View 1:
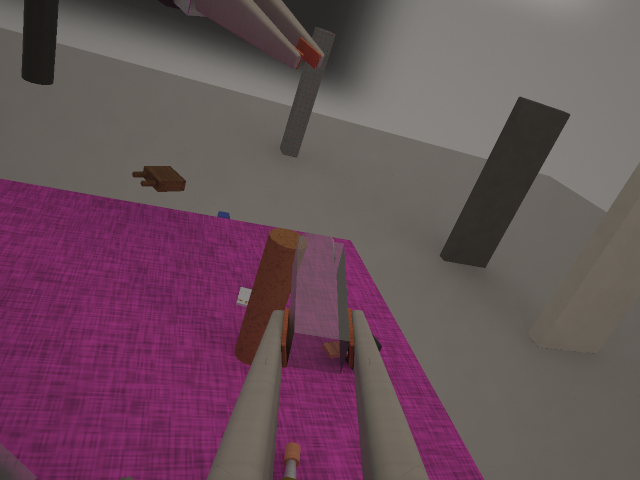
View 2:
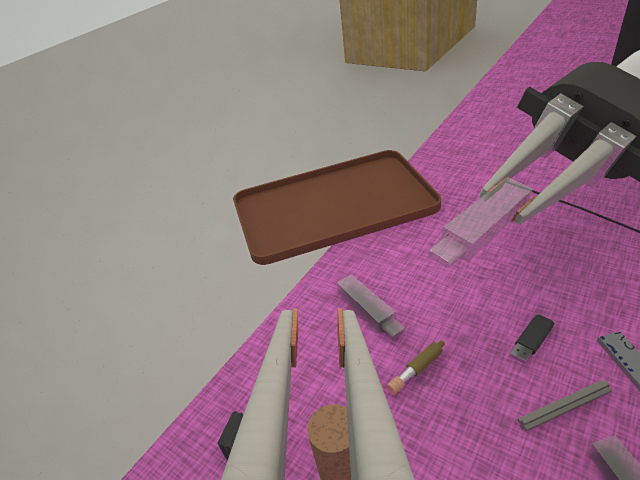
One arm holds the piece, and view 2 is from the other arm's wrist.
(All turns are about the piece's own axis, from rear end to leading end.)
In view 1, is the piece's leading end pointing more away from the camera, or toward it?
Away
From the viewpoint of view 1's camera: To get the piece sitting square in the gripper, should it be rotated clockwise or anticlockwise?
Anticlockwise
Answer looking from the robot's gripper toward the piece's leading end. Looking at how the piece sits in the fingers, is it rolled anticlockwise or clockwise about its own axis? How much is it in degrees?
Clockwise, 11°
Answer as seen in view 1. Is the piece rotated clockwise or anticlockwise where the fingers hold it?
Clockwise
